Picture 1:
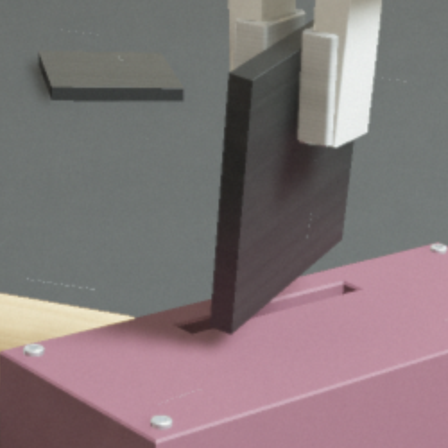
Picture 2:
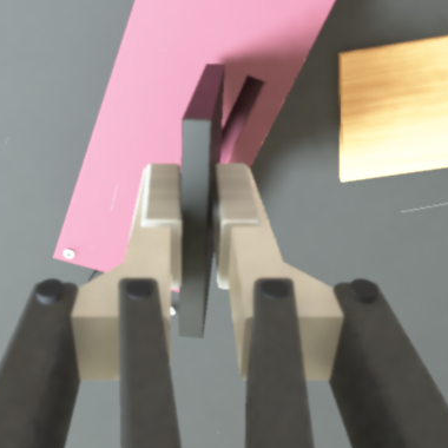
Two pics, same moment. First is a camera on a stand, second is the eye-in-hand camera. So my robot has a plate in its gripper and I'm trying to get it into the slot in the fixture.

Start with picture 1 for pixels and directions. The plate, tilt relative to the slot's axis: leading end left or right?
Left
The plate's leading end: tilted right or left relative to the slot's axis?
Left
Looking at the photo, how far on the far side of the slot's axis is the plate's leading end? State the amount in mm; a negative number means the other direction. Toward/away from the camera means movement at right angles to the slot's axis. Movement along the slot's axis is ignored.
-7
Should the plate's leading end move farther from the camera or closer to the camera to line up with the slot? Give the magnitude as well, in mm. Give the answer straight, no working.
Farther, 7 mm
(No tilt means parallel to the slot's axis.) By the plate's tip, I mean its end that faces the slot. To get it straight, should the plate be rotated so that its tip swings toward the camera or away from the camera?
Toward the camera
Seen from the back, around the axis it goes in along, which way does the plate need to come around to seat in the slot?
Clockwise
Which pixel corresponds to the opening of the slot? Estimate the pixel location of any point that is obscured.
(271, 306)
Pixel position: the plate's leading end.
(279, 281)
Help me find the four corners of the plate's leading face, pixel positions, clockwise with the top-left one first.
(209, 327), (321, 233), (342, 240), (231, 335)
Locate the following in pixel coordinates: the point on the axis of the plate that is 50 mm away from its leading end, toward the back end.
(298, 90)
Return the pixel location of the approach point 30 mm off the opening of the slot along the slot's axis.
(277, 187)
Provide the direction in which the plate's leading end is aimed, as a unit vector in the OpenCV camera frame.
[-0.13, 0.83, 0.54]
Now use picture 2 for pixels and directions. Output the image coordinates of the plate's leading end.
(212, 144)
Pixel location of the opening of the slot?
(224, 147)
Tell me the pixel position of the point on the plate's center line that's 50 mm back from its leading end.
(198, 211)
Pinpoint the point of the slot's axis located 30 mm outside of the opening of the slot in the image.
(231, 194)
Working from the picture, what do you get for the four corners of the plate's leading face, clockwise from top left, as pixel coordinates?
(206, 63), (225, 64), (218, 217), (201, 216)
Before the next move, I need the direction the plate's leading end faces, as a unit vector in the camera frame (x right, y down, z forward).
[0.13, -0.36, 0.92]
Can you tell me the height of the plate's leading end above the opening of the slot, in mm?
9 mm
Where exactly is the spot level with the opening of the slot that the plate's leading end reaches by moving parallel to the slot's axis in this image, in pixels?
(211, 132)
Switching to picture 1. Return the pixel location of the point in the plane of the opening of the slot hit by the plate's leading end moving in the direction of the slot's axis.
(277, 317)
